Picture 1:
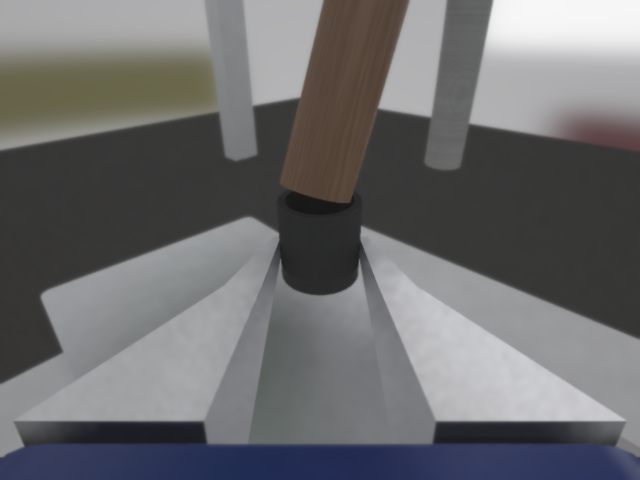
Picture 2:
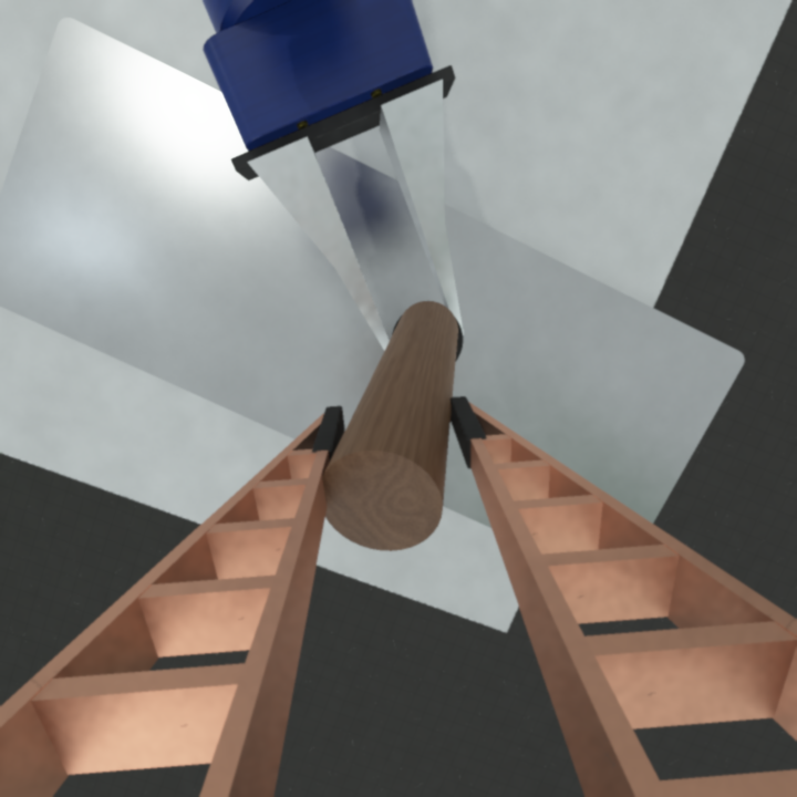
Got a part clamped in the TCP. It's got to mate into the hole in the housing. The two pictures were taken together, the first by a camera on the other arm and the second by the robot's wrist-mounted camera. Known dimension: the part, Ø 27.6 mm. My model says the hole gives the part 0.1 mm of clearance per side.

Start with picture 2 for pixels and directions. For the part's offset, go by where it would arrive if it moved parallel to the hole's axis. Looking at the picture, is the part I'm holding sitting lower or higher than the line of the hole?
higher
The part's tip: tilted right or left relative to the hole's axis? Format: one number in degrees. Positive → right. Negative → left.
9.1
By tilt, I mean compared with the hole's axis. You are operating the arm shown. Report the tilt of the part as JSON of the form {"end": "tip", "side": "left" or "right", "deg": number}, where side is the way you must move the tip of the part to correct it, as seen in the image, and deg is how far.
{"end": "tip", "side": "left", "deg": 9.1}
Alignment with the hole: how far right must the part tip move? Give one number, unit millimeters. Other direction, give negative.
0.2
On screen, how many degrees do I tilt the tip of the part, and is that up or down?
18.8°, down
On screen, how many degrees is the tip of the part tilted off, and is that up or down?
18.8°, up
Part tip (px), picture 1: (315, 191)
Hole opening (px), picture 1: (319, 199)
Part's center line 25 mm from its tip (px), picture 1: (333, 125)
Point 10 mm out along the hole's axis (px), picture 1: (319, 175)
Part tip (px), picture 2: (428, 330)
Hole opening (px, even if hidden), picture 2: (427, 340)
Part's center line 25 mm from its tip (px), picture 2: (422, 349)
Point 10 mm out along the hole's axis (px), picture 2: (429, 340)
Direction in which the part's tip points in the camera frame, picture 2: [0.14, -0.44, 0.89]
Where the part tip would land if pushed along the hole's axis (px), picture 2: (427, 330)
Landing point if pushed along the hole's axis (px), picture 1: (315, 203)
